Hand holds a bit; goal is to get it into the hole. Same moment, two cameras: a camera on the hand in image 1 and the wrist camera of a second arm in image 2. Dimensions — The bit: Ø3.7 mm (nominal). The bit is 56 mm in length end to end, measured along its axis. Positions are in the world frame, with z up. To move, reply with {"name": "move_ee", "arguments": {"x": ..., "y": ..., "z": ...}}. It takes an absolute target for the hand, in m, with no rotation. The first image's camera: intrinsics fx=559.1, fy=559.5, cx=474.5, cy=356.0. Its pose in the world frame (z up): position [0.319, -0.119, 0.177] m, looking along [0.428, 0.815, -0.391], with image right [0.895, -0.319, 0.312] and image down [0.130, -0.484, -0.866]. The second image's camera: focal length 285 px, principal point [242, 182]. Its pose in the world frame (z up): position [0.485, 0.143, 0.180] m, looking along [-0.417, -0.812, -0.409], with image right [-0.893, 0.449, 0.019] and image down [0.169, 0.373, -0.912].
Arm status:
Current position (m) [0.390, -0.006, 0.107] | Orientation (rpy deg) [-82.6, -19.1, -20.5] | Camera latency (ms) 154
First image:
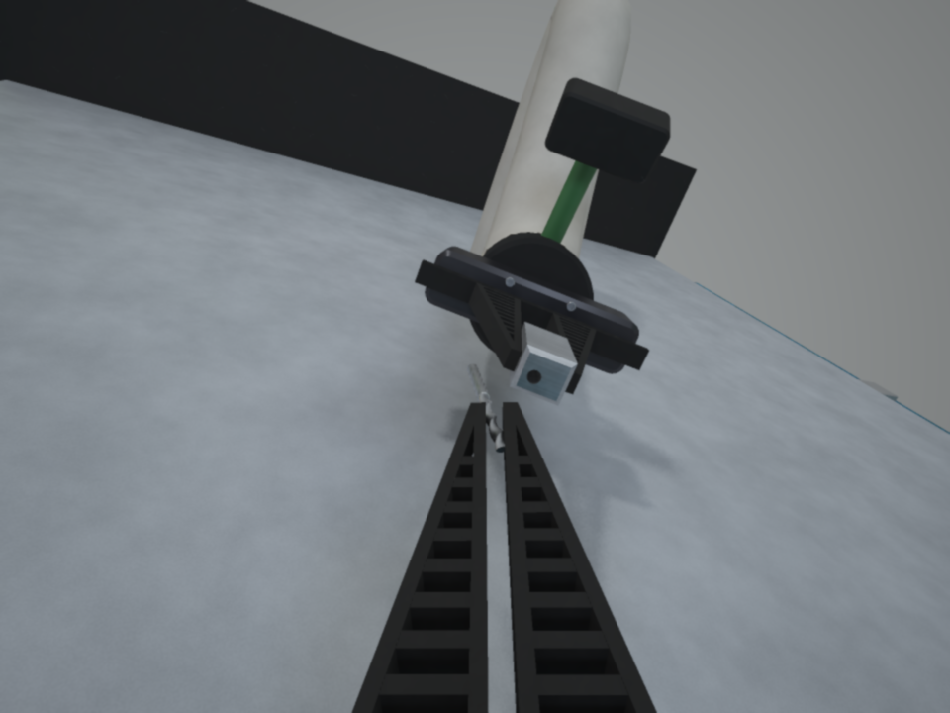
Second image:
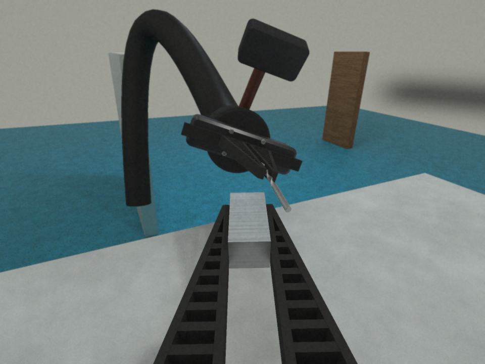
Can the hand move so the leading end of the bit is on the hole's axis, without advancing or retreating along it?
{"name": "move_ee", "arguments": {"x": 0.409, "y": -0.014, "z": 0.111}}

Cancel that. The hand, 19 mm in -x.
{"name": "move_ee", "arguments": {"x": 0.371, "y": -0.006, "z": 0.107}}
